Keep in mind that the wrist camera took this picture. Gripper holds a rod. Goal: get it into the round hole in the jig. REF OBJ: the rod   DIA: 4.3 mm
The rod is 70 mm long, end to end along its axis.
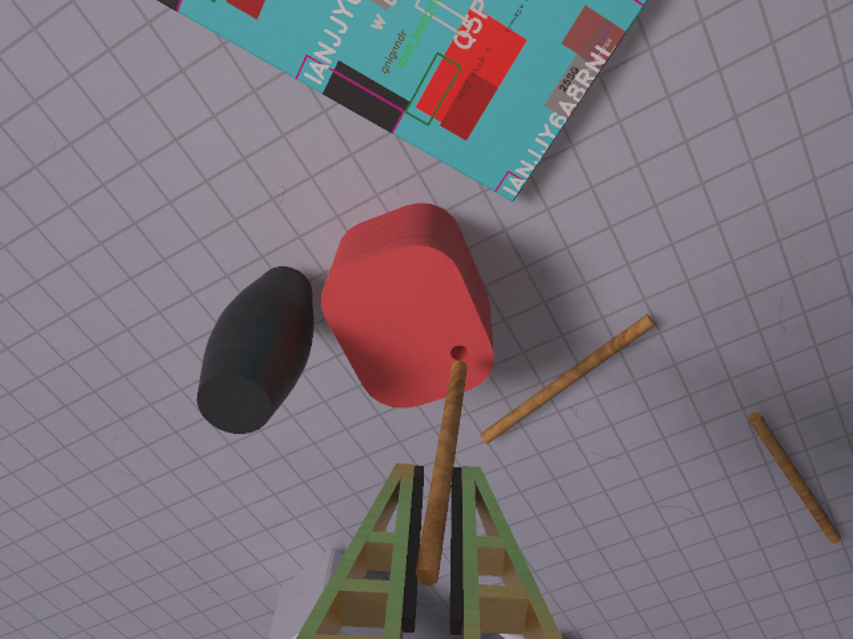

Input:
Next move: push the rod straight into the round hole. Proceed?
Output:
No. Tilt the rod's tail end 5° right, pivoting on its leading end. Then push it straight in.

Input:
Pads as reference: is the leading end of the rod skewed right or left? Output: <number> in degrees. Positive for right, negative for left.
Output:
5

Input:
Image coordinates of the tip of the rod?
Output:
(459, 367)

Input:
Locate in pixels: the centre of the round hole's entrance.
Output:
(459, 353)

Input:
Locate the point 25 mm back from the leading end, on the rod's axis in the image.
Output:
(450, 425)

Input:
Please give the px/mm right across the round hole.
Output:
3.6

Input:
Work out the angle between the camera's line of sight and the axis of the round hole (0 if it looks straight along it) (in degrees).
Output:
33°

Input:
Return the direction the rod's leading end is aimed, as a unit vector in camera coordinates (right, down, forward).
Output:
[0.13, -0.50, 0.86]

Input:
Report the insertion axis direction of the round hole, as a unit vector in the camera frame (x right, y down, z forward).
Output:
[0.04, -0.50, 0.86]

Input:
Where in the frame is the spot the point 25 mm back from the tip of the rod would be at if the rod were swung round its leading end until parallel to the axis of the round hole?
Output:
(459, 426)

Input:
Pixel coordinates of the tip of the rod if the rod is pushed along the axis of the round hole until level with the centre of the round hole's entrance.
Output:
(459, 353)
